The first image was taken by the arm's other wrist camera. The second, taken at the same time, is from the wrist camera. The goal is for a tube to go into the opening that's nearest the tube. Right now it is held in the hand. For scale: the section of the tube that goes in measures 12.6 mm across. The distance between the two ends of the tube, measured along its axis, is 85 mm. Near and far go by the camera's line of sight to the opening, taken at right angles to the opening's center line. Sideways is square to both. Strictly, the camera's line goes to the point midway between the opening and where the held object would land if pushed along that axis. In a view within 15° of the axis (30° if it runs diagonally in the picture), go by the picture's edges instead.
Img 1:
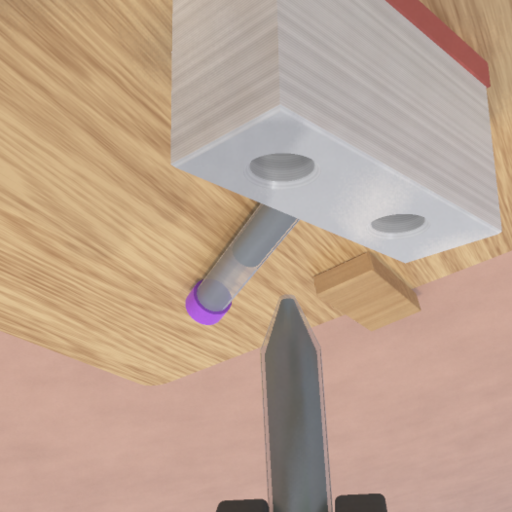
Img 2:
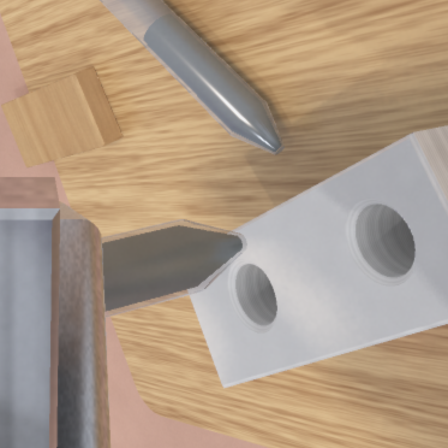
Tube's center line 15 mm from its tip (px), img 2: (171, 259)
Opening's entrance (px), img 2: (379, 241)
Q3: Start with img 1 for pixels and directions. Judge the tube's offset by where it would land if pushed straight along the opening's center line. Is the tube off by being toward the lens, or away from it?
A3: Away from the lens, 10.0 mm.
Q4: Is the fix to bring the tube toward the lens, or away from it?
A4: Toward the lens, 10.0 mm.
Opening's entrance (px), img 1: (282, 172)
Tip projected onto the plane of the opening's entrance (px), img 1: (284, 194)
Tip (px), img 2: (241, 242)
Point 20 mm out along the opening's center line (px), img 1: (285, 265)
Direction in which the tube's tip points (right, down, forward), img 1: [-0.07, -0.97, 0.22]
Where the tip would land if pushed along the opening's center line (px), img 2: (336, 218)
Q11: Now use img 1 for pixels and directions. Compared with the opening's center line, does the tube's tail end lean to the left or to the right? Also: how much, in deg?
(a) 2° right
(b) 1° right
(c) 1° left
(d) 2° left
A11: a
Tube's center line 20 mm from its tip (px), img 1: (293, 391)
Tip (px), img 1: (287, 296)
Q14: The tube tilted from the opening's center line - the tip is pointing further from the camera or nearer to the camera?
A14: Nearer
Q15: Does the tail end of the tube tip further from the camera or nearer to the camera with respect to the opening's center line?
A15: Further
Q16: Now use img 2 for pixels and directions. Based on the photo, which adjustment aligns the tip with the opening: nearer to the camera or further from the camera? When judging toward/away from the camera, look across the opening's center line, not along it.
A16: Nearer
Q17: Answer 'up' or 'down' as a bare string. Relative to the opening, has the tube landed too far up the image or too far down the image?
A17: up
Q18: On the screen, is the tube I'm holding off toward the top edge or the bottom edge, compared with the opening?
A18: top
